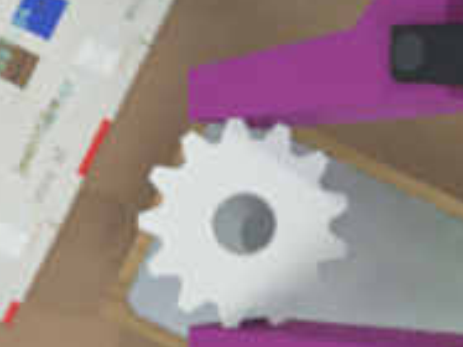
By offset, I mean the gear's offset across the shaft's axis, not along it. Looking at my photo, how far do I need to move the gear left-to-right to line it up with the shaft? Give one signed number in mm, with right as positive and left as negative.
+2.7 mm
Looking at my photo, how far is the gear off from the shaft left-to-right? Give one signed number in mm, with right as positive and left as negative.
-2.7 mm
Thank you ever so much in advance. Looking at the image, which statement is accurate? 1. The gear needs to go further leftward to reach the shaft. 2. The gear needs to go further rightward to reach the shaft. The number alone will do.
2
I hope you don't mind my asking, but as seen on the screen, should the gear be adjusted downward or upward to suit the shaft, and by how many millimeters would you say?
Downward, 1.8 mm
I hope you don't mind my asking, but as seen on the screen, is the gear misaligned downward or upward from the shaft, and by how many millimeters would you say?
Upward, 1.8 mm
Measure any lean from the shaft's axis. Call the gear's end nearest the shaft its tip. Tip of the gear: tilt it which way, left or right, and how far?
2° to the right
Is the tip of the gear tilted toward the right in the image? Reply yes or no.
no
